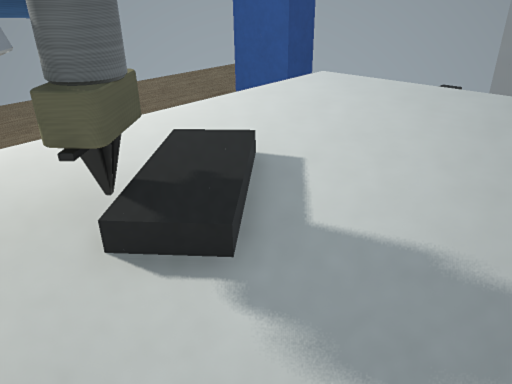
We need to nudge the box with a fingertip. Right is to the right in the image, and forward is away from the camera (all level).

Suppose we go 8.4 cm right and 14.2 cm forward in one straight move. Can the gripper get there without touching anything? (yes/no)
no
